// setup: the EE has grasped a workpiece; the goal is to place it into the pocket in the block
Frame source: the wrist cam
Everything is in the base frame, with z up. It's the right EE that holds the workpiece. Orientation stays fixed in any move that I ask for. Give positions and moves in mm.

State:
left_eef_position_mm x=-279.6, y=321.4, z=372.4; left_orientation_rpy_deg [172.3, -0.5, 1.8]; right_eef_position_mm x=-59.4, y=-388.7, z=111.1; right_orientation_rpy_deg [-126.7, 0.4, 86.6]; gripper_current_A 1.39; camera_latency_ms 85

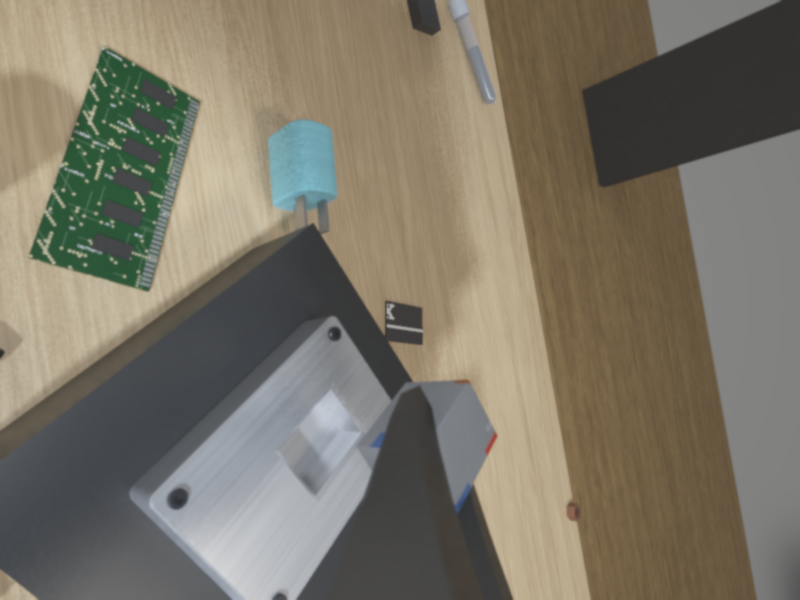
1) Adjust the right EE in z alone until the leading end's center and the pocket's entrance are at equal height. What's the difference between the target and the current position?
x=0.0, y=0.0, z=-31.9

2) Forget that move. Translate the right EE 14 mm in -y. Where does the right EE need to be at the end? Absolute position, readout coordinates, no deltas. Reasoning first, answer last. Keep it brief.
Now at x=-59.4, y=-388.7, z=111.1
Move by x=0.0, y=-14.0, z=0.0
x: -59.4 + 0.0 = -59.4
y: -388.7 - 14.0 = -402.7
z: 111.1 + 0.0 = 111.1
Answer: x=-59.4, y=-402.7, z=111.1
